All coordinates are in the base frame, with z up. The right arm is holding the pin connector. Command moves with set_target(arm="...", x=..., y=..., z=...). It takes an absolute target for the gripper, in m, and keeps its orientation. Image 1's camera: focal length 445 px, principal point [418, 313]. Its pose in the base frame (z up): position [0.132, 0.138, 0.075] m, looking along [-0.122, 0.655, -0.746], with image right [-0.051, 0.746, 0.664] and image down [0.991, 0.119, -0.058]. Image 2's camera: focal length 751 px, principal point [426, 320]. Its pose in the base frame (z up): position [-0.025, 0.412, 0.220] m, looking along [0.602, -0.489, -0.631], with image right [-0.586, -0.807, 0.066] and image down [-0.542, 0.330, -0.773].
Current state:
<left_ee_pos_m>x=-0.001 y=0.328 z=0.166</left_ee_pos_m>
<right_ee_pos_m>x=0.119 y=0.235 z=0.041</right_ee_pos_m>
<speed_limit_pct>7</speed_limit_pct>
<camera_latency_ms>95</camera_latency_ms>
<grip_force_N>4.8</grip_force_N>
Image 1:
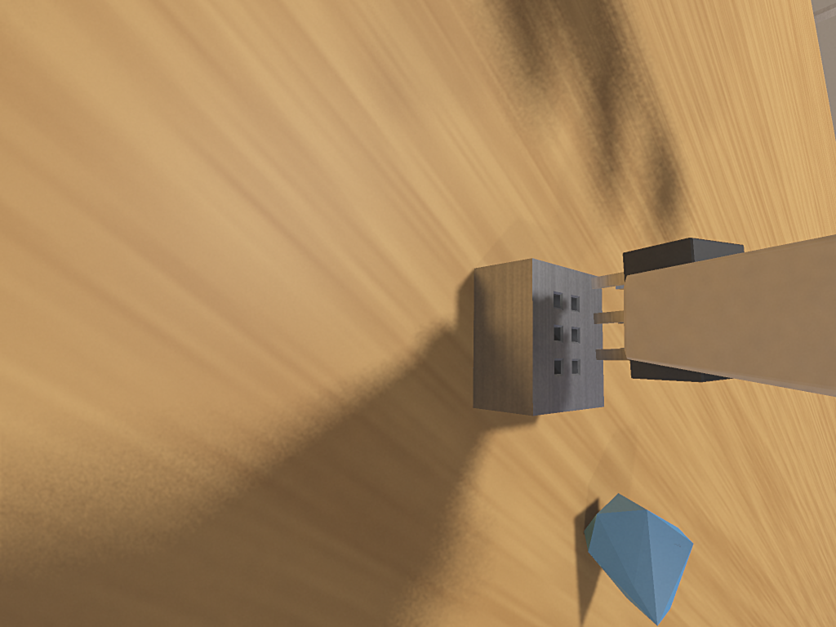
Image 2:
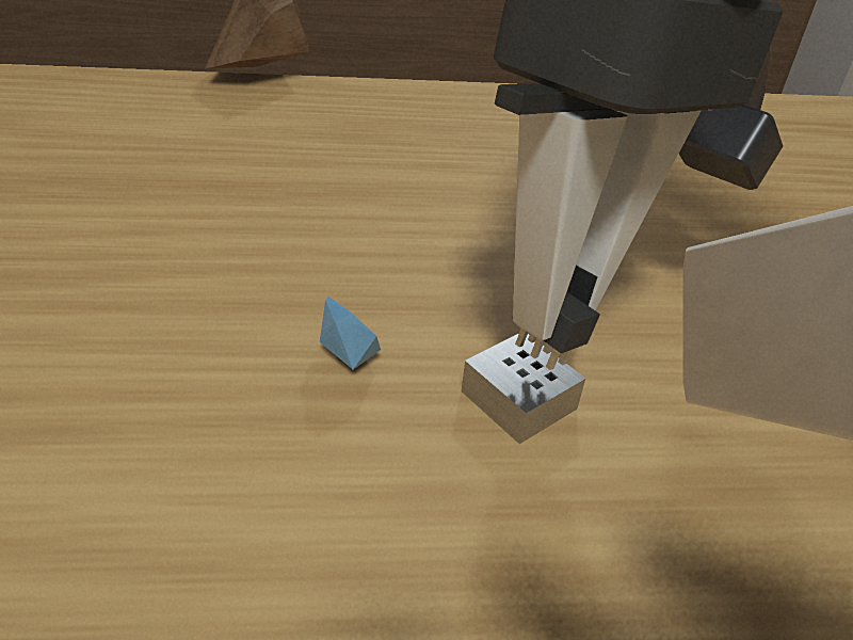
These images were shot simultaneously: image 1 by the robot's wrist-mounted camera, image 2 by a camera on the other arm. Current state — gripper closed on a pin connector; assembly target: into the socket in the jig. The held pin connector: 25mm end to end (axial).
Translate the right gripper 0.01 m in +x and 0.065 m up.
set_target(arm="right", x=0.129, y=0.235, z=0.106)
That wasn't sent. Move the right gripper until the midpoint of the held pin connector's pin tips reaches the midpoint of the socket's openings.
set_target(arm="right", x=0.122, y=0.235, z=0.030)
